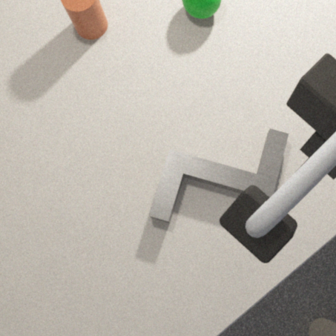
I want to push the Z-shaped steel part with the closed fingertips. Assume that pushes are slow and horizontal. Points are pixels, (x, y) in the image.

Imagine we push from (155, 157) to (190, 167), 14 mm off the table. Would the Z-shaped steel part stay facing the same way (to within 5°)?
Yes.
